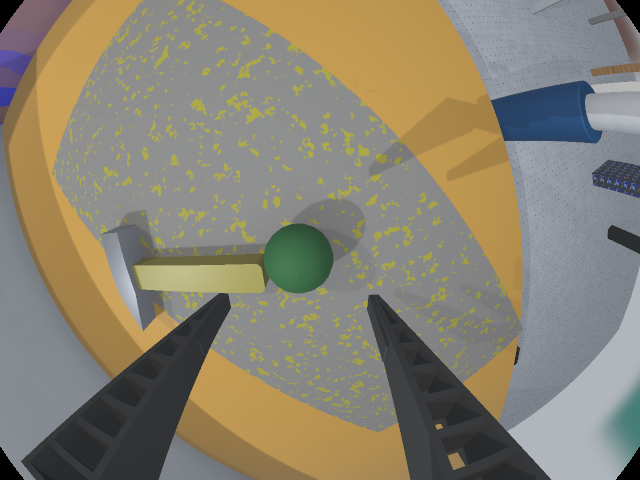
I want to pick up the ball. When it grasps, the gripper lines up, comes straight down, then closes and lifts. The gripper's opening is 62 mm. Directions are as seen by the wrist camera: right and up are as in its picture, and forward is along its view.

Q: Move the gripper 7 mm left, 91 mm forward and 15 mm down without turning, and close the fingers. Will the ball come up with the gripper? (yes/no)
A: no

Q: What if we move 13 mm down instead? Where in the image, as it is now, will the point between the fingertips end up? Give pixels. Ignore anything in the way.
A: (297, 330)

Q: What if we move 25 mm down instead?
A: (298, 353)

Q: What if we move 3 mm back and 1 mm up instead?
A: (296, 303)

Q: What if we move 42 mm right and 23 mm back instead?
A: (410, 317)

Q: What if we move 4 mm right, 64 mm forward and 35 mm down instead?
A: (311, 325)

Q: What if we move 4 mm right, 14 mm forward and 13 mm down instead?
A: (307, 320)

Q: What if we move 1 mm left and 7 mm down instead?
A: (295, 317)
